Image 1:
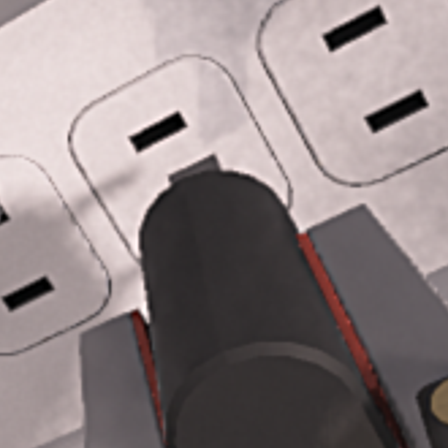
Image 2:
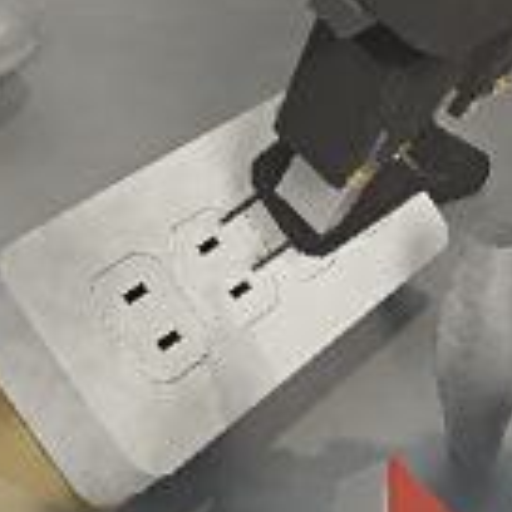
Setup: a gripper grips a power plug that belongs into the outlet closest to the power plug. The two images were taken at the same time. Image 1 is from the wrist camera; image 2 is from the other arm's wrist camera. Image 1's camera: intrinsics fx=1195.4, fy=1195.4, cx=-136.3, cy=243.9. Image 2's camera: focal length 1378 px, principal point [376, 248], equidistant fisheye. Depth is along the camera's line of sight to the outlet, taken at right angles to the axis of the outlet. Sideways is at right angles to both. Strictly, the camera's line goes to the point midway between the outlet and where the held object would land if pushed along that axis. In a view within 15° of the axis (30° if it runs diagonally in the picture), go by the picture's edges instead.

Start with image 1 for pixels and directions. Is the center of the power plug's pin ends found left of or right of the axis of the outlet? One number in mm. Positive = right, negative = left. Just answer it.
3
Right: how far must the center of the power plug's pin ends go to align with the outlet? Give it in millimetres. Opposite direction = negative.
-3
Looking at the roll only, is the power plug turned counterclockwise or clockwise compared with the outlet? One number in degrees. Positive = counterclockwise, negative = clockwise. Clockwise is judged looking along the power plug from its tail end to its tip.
-1
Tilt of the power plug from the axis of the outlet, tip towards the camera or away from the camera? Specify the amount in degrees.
0 degrees
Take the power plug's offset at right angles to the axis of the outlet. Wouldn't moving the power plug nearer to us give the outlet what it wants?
Yes
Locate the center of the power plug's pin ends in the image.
[216, 209]
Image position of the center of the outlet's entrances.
[180, 170]
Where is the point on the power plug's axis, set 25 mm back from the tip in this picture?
[243, 301]
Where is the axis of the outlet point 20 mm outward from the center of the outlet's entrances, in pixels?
[195, 231]
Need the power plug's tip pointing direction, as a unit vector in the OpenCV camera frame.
[0.15, -0.42, 0.90]
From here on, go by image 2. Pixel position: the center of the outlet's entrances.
[224, 267]
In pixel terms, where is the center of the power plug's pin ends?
[243, 242]
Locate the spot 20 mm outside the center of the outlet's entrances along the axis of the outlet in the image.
[274, 230]
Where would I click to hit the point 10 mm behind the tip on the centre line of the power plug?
[269, 223]
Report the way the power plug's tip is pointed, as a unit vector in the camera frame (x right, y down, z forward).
[-0.64, 0.43, 0.64]
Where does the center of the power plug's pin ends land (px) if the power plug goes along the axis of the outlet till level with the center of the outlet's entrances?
[213, 265]
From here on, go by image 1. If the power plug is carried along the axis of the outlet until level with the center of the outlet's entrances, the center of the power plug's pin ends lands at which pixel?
[205, 172]
